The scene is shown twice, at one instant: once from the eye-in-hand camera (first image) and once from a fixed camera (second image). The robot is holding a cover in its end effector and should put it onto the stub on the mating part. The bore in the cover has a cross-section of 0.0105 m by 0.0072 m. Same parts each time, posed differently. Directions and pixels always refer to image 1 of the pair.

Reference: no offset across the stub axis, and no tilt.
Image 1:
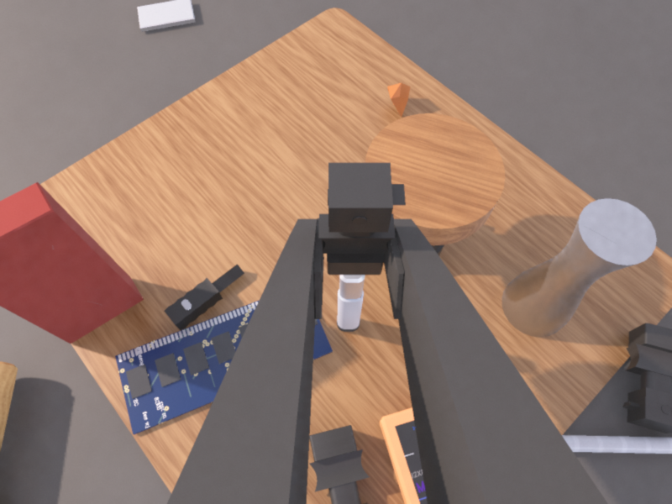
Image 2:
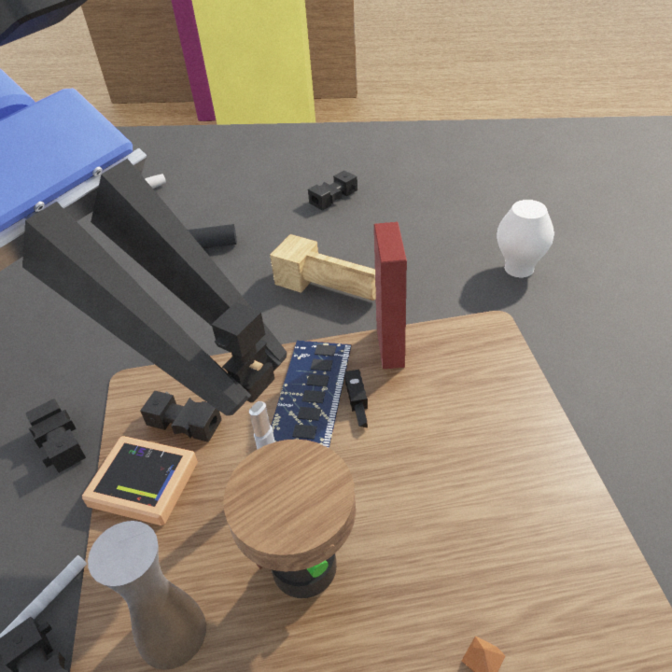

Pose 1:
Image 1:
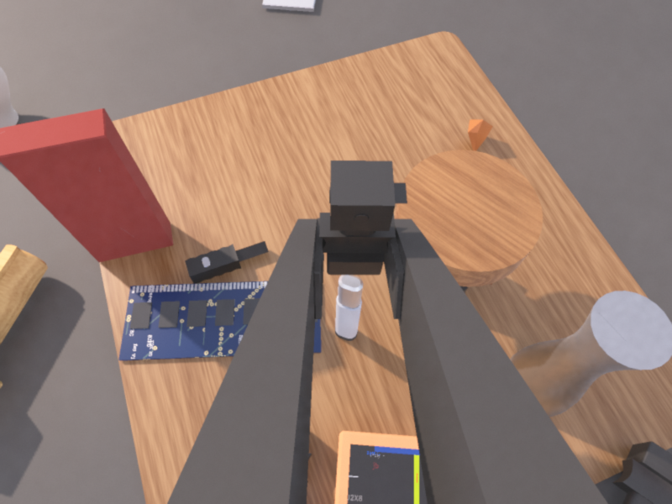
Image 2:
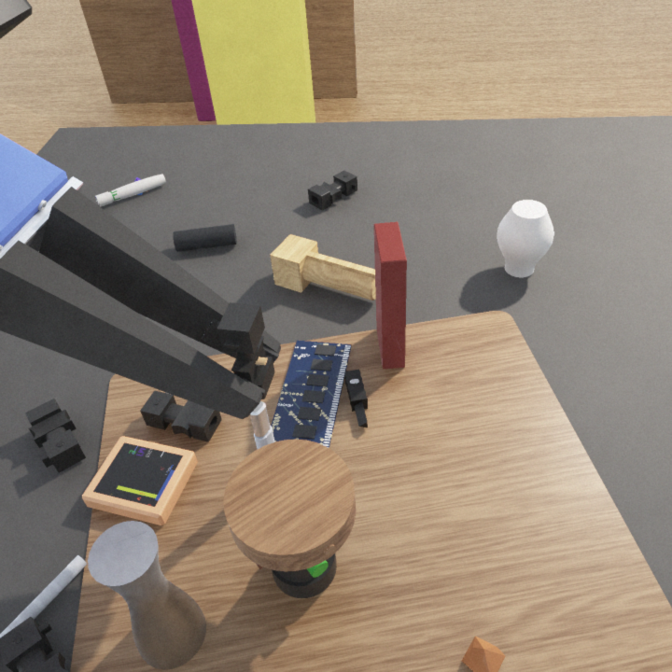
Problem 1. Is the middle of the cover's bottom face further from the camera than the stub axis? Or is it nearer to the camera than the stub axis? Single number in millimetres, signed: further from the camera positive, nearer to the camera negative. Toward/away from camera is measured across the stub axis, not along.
2.0
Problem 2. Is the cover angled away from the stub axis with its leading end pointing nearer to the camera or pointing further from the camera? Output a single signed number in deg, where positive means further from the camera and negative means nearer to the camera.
0
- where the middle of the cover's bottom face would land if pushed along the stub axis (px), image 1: (351, 276)

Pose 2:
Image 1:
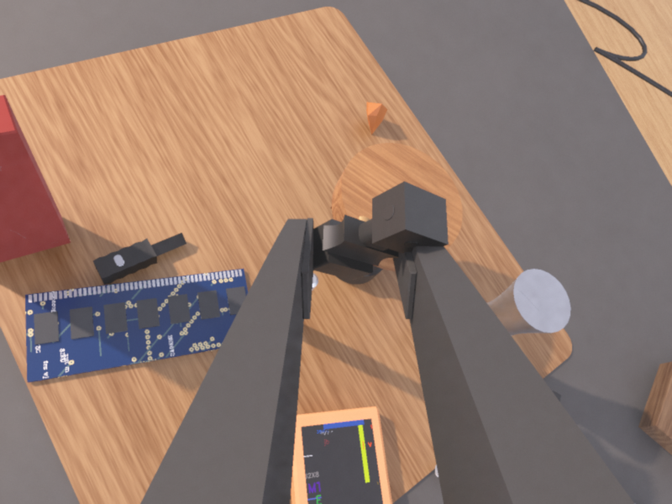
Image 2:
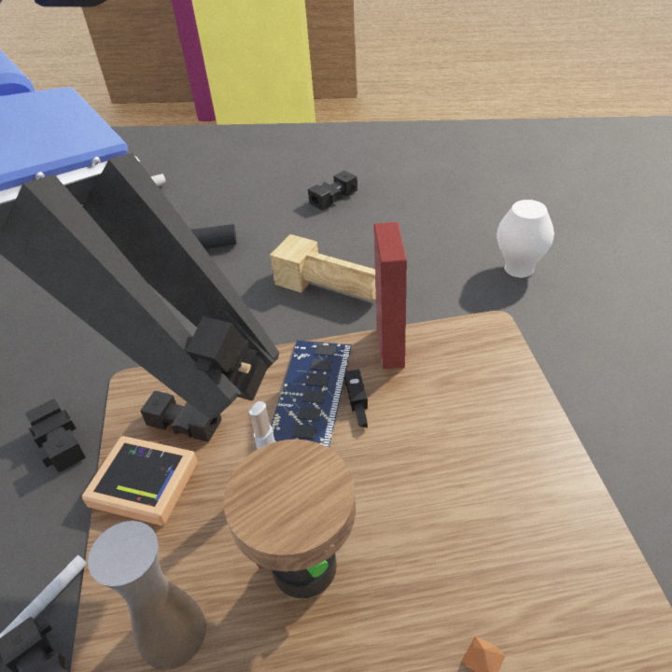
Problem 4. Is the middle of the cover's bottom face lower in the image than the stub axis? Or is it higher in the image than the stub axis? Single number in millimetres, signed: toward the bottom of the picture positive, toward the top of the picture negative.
-0.5
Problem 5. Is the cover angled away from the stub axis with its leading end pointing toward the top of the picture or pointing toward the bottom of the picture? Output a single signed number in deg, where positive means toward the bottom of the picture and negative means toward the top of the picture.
-3
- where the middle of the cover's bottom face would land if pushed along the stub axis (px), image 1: (315, 277)
